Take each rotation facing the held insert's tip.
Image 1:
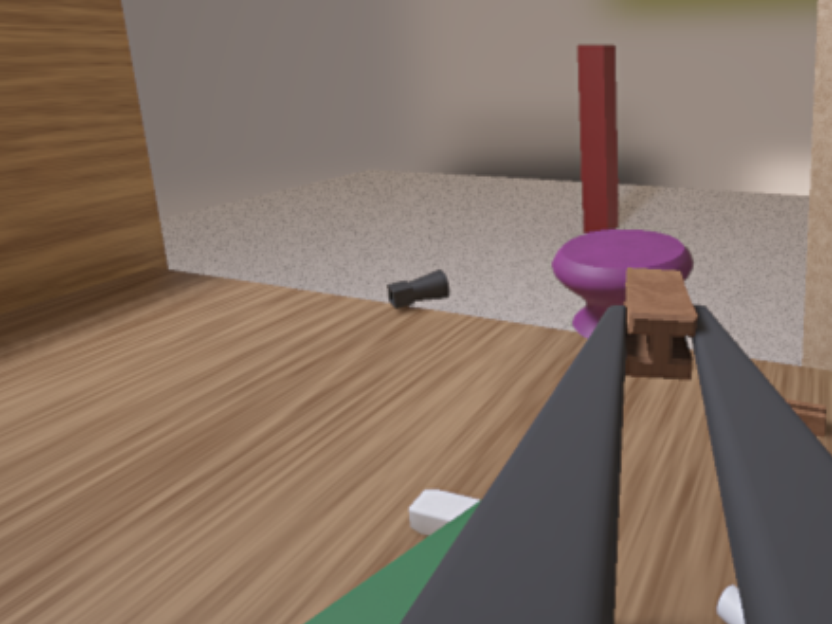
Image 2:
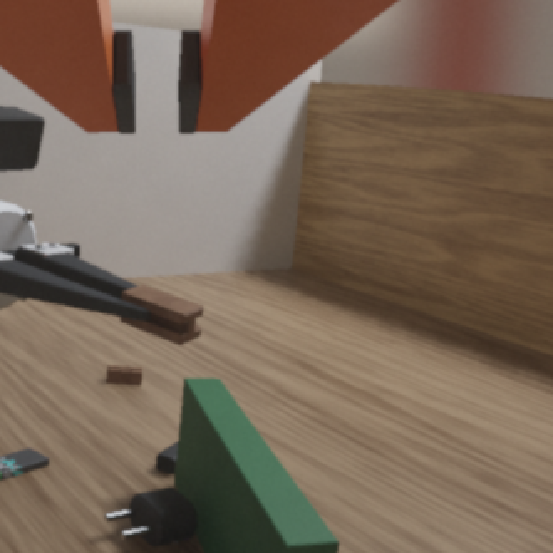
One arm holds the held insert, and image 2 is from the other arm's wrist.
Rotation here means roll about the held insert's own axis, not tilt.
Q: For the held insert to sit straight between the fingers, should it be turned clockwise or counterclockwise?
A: clockwise
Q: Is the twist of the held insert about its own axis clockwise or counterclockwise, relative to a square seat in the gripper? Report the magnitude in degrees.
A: 5° counterclockwise
